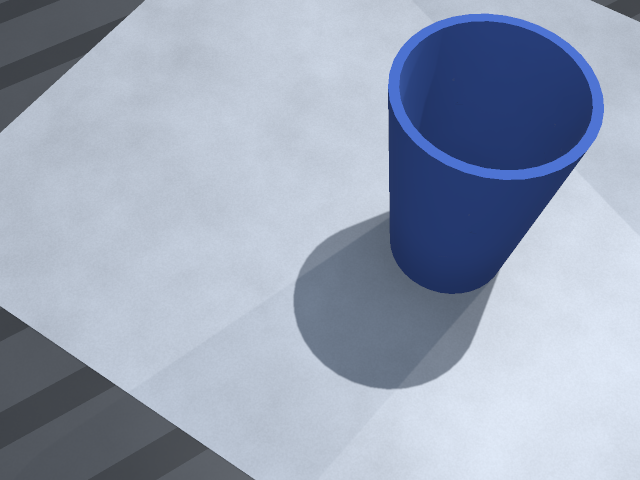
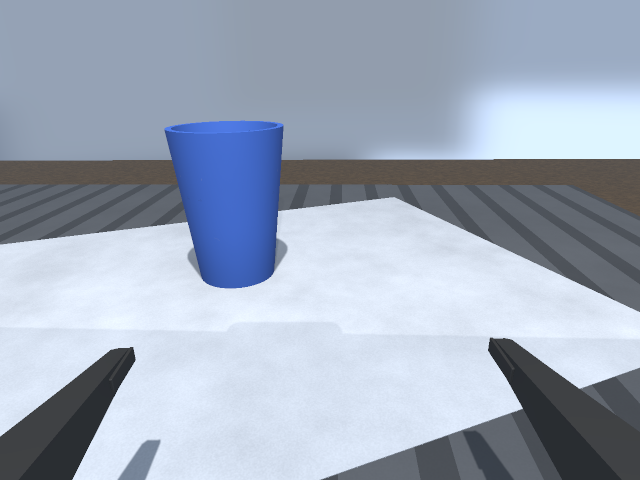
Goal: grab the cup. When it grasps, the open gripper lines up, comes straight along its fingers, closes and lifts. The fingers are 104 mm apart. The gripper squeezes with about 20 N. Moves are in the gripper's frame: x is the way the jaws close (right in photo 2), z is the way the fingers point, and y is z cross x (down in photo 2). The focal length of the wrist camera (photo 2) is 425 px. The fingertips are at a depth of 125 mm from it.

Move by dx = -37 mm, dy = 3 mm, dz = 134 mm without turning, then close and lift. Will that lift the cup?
No
